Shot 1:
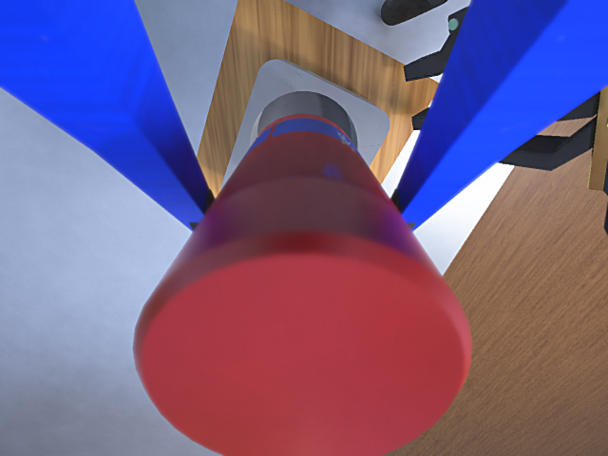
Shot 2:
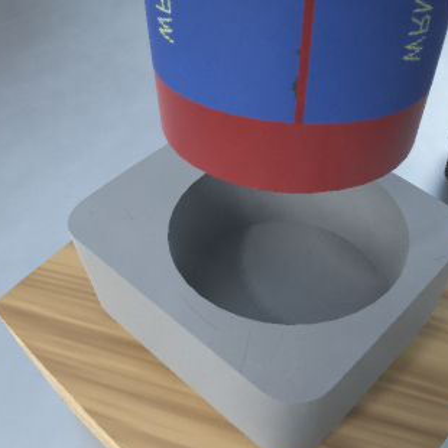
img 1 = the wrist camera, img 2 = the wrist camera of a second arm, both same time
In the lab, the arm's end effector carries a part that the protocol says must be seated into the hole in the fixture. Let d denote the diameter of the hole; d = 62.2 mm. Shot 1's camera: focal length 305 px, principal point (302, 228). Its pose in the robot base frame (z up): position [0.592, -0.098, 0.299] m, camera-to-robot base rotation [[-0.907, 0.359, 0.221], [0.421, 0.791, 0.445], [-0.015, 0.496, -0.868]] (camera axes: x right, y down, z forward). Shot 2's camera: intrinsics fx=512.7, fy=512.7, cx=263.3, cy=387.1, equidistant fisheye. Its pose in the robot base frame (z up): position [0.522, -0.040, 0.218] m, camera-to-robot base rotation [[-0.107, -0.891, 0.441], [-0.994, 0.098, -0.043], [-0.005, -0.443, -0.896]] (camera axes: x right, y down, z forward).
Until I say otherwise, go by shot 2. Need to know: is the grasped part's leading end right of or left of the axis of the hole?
Left
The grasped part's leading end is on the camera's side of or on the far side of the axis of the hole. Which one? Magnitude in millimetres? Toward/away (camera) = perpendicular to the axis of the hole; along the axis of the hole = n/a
0.4 mm to the far side
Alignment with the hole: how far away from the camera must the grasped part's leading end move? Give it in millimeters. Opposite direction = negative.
-0.4
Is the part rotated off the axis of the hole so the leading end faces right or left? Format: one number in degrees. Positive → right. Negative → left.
-2
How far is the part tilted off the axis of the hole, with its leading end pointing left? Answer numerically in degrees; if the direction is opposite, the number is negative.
2
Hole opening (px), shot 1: (303, 149)
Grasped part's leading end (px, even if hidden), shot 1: (302, 170)
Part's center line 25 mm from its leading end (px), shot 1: (302, 188)
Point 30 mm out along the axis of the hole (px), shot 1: (302, 166)
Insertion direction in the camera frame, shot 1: [0.01, -0.50, 0.87]
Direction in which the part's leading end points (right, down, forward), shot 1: [0.00, -0.46, 0.89]
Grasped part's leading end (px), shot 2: (288, 116)
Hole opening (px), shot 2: (289, 224)
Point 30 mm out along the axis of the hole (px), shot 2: (293, 128)
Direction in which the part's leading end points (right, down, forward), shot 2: [-0.02, 0.42, 0.91]
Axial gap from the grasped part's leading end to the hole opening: 32.8 mm
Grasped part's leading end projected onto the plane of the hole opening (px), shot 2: (284, 222)
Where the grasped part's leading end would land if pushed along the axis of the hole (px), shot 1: (303, 151)
